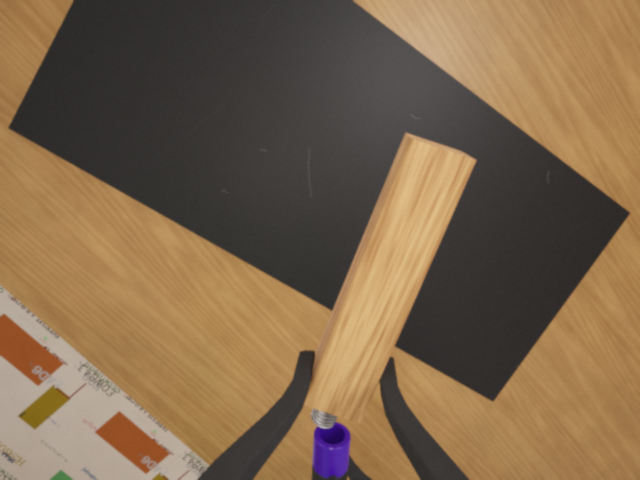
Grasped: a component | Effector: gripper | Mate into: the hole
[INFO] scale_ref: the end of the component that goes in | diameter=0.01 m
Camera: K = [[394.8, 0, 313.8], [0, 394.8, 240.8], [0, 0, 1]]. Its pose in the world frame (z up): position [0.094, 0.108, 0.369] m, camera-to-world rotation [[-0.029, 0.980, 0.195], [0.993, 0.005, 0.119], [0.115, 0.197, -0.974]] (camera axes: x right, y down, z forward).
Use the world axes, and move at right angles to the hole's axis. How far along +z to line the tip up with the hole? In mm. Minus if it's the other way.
-3
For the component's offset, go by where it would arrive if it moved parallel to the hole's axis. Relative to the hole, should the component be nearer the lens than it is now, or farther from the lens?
Farther
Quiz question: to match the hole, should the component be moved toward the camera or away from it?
Away from it
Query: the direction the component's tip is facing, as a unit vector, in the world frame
[0.94, -0.25, -0.22]
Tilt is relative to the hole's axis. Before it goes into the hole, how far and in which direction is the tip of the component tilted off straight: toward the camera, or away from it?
4° away from the camera
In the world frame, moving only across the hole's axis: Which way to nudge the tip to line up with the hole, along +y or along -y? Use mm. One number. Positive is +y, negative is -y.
5
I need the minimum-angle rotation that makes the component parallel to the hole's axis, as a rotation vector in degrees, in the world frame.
[1, -7, 14]
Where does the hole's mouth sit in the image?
[332, 434]
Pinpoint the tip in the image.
[322, 418]
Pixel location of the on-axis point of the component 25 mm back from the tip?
[343, 369]
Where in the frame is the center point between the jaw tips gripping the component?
[346, 356]
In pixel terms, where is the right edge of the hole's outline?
[345, 435]
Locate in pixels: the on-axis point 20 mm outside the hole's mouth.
[334, 391]
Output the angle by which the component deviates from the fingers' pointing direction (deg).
86
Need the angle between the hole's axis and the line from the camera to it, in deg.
47
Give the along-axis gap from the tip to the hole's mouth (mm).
10
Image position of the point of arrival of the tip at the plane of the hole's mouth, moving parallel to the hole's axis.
[321, 440]
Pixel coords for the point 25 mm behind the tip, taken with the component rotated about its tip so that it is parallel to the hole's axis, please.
[325, 362]
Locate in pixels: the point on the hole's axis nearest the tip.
[333, 412]
